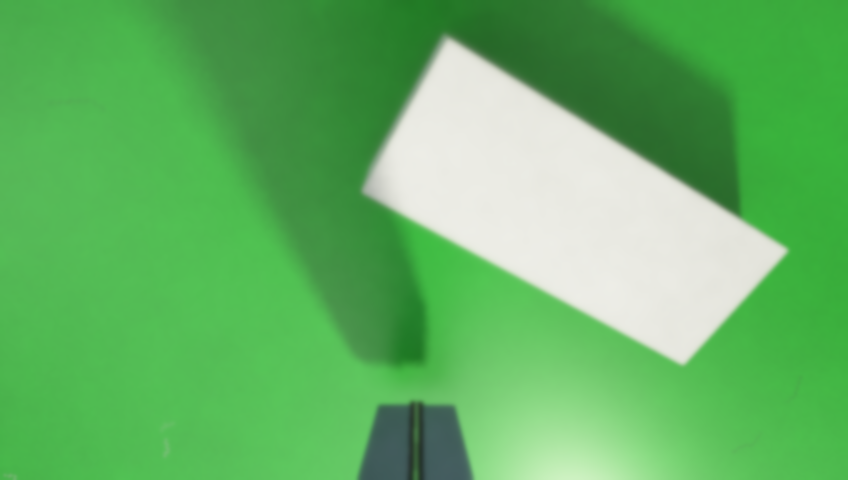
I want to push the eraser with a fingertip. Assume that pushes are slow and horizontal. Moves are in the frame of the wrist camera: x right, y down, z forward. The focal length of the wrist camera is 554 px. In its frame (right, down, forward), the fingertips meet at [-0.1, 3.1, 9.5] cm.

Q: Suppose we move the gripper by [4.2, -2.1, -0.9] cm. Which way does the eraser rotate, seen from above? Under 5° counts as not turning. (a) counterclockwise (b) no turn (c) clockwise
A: a
